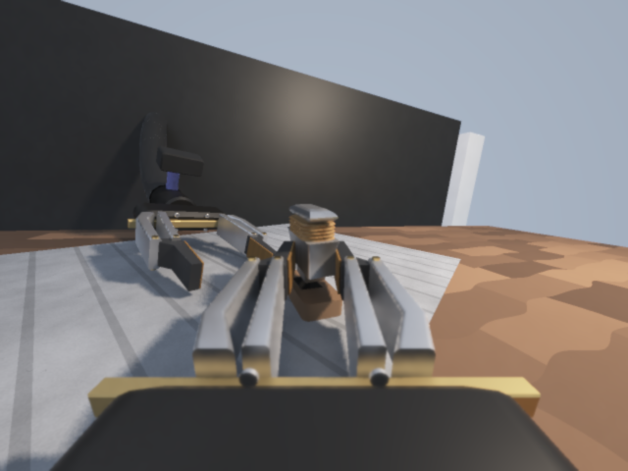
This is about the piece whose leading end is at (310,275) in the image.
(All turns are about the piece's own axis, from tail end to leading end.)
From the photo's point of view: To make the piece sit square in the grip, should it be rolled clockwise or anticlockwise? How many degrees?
clockwise, 20 degrees

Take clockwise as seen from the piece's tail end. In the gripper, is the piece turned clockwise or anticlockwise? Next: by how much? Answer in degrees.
anticlockwise, 20 degrees

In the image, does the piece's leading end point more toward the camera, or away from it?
away

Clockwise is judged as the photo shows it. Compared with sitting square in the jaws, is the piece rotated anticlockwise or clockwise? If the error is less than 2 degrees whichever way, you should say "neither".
anticlockwise
